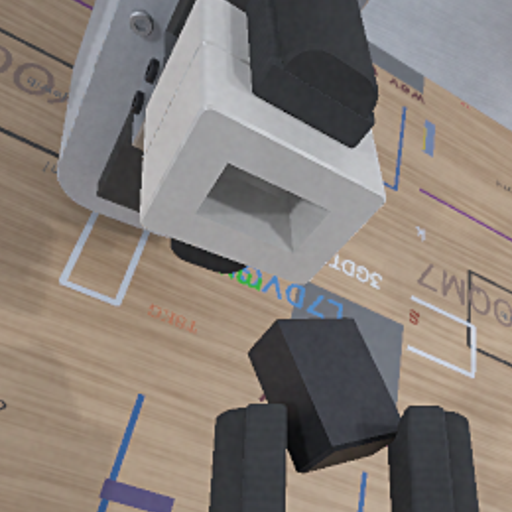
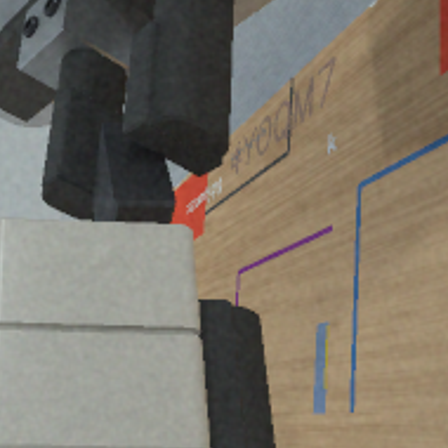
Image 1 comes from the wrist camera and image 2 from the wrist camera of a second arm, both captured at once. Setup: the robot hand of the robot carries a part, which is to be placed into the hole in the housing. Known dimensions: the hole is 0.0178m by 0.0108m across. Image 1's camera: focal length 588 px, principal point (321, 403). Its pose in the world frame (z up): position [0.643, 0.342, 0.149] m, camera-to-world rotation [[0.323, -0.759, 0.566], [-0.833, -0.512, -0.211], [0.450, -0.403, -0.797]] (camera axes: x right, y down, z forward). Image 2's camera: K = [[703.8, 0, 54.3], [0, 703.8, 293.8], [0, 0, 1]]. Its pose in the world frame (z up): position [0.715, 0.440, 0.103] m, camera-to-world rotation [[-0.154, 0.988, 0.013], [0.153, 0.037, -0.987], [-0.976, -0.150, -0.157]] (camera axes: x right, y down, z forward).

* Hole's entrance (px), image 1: (263, 212)
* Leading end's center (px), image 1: (300, 332)
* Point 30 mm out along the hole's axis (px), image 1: (276, 380)
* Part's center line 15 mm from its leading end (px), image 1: (335, 411)
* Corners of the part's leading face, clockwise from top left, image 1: (276, 319), (347, 317), (320, 343), (250, 347)
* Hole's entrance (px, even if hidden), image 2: (81, 276)
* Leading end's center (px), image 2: (137, 244)
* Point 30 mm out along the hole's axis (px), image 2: (80, 101)
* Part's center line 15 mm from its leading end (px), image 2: (127, 186)
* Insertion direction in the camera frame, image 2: [-0.01, 0.91, -0.41]
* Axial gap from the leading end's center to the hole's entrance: 12 mm
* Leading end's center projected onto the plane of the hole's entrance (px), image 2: (140, 313)
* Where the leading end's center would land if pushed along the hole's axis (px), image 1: (294, 276)

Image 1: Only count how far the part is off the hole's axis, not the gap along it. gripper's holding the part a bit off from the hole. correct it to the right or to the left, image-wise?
to the left

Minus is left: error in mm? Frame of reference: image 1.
4 mm

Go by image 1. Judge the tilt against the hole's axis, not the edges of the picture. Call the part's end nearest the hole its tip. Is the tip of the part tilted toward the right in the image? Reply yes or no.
no

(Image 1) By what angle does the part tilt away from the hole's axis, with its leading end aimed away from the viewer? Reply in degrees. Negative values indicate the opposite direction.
-10

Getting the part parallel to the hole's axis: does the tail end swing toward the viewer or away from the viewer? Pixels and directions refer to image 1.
Toward

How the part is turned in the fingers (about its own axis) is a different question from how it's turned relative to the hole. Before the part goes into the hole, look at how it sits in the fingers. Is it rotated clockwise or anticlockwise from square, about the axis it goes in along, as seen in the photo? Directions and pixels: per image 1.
It's rotated clockwise from square.

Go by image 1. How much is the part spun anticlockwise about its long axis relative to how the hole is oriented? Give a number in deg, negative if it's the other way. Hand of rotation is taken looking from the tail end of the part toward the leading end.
+1

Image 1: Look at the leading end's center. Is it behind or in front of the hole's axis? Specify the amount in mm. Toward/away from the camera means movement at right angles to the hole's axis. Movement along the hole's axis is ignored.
15 mm behind

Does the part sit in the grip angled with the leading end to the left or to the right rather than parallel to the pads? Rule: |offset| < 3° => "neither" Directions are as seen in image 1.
Left

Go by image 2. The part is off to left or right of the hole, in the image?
Right
